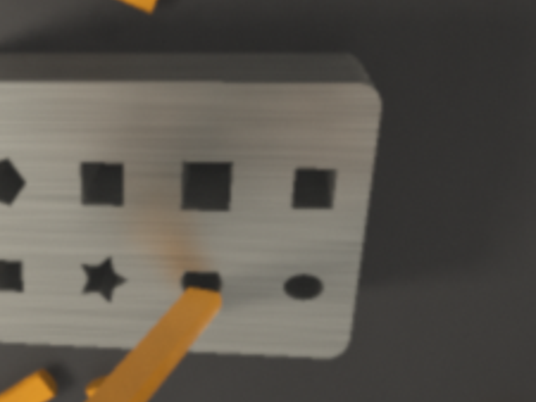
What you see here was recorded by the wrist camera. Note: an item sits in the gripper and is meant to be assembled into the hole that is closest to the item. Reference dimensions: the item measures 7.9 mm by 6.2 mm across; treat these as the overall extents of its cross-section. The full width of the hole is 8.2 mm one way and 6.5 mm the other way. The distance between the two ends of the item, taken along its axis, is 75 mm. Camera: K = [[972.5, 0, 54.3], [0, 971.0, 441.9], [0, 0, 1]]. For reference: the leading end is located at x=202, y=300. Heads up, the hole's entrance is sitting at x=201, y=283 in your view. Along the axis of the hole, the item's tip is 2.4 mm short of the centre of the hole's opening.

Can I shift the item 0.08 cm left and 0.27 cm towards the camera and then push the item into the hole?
No. Tilt the item's rear end 15° right and 3° towards the camera, pivoting on its leading end. Then make that move, and push it straight in.
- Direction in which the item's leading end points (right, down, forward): [0.43, -0.48, 0.76]
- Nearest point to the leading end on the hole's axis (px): x=200, y=287
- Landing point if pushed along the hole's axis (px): x=203, y=296
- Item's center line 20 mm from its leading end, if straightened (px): x=197, y=339
